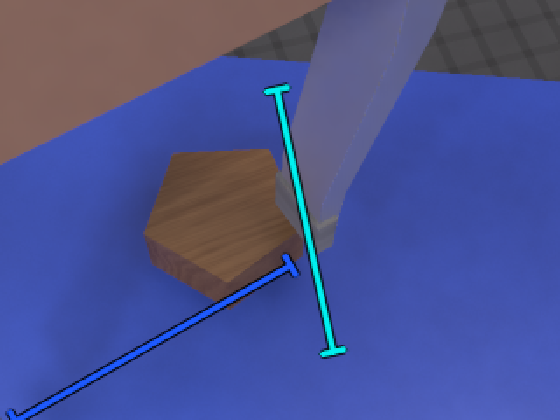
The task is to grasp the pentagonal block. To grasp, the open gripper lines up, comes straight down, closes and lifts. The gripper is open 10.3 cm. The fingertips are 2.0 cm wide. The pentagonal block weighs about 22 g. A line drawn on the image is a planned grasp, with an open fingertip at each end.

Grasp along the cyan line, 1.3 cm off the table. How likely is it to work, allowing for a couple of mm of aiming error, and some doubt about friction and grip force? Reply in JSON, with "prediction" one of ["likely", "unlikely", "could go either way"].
{"prediction": "likely"}
